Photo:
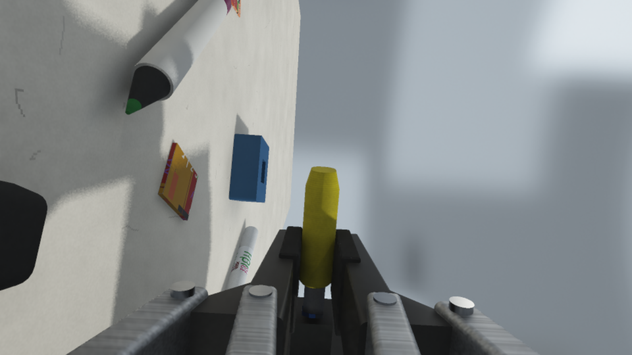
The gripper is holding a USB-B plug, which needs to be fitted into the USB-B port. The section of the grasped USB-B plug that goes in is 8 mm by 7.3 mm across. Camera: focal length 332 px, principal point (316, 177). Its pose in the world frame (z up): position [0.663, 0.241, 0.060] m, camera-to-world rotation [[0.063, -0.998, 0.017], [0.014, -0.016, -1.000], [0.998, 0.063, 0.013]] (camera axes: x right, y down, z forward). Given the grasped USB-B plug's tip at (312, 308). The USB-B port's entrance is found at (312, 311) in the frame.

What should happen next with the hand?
It's lined up and straight, so slide it straight in.
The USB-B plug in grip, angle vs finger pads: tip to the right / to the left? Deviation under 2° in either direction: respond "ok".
ok
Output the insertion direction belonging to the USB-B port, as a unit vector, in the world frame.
[-0.98, -0.22, 0.00]
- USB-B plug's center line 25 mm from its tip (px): (317, 244)
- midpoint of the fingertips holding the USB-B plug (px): (316, 259)
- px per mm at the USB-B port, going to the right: 2.7
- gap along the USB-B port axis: 1 mm
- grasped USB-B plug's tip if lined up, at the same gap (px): (312, 307)
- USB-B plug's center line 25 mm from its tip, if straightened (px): (317, 244)
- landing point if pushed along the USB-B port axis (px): (312, 311)
